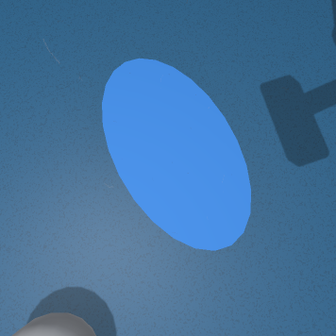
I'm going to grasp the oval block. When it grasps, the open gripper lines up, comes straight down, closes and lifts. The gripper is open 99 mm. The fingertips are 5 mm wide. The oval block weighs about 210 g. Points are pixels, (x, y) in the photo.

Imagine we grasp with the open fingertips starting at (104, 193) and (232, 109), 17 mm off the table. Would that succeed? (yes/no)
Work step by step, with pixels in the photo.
Way in: clear.
The fingers overlap it by 18 mm from their tips.
Width at the pads: 69 mm
Once gripped, the pads press on it head-on.
Weight: about 210 g
Center of mass: (171, 150), 1 mm horizontally from the middle of where it's gripped
The pads can hold that.
Answer: yes
